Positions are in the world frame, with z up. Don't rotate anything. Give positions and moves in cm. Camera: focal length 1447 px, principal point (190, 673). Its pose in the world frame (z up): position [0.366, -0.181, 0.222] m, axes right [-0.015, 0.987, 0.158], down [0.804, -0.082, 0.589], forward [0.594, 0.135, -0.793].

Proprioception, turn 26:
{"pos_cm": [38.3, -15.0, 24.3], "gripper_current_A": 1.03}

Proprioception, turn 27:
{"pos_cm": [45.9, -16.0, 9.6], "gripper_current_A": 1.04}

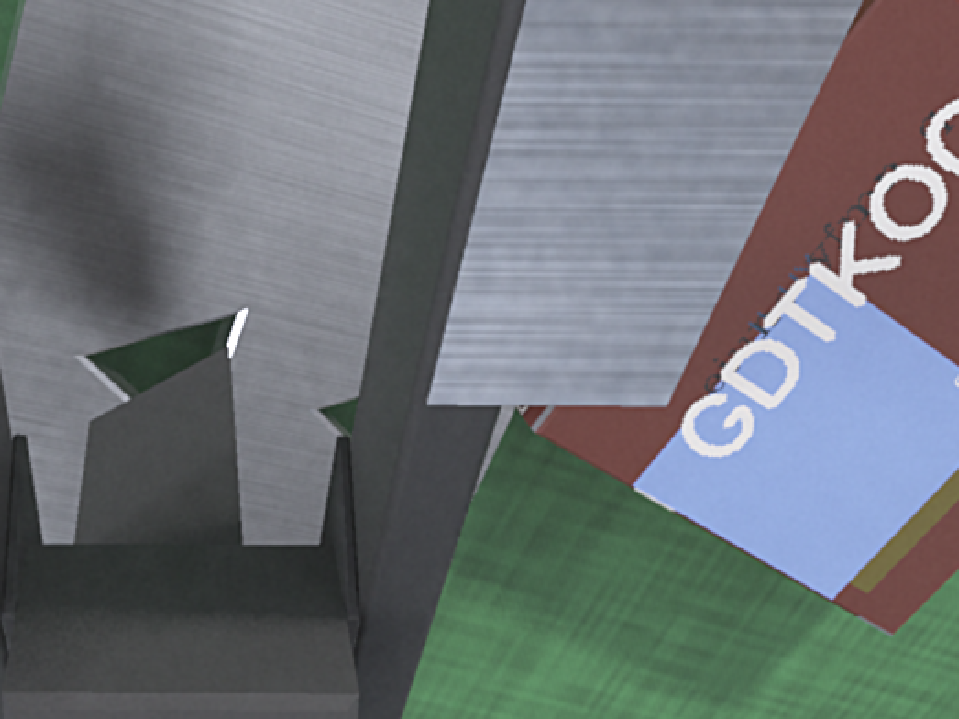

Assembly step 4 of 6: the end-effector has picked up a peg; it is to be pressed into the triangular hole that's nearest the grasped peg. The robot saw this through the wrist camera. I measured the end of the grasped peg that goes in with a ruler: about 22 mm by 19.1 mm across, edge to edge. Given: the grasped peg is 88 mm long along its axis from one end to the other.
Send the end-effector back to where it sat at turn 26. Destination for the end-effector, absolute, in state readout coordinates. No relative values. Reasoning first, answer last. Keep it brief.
Now at [45.9, -16.0, 9.6]
Move by [-7.6, 1.0, 14.7]
x: 45.9 - 7.6 = 38.3
y: -16.0 + 1.0 = -15.0
z: 9.6 + 14.7 = 24.3
Answer: [38.3, -15.0, 24.3]
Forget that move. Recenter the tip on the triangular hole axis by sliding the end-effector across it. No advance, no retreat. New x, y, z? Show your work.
Now at [45.9, -16.0, 9.6]
Move by [0.5, 0.2, 0.0]
x: 45.9 + 0.5 = 46.4
y: -16.0 + 0.2 = -15.8
z: 9.6 + 0.0 = 9.6
Answer: [46.4, -15.8, 9.6]
